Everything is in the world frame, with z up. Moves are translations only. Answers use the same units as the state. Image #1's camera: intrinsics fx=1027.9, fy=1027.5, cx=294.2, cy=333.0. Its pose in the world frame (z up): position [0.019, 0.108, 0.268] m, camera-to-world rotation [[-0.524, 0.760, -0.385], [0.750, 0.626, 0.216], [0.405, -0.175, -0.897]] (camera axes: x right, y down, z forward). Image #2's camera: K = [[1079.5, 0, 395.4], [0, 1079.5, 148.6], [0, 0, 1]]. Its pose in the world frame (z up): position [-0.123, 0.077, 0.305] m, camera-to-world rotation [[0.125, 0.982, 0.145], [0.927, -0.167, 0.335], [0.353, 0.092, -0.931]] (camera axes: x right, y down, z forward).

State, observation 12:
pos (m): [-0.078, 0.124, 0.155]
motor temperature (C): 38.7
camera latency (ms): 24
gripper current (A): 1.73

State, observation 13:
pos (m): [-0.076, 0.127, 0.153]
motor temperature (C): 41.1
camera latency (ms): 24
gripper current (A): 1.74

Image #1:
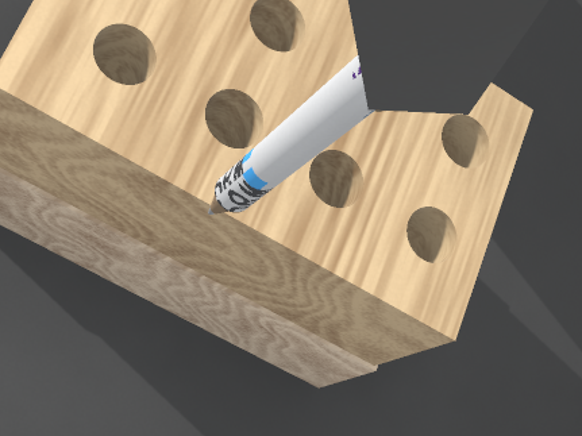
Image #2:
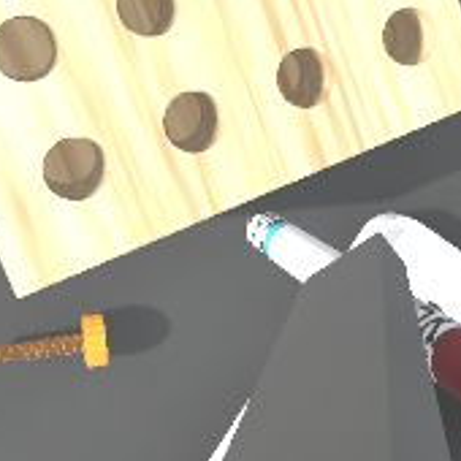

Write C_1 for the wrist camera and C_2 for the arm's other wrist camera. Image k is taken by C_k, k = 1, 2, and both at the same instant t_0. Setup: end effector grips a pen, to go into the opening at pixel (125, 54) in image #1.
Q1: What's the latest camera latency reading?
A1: 24 ms
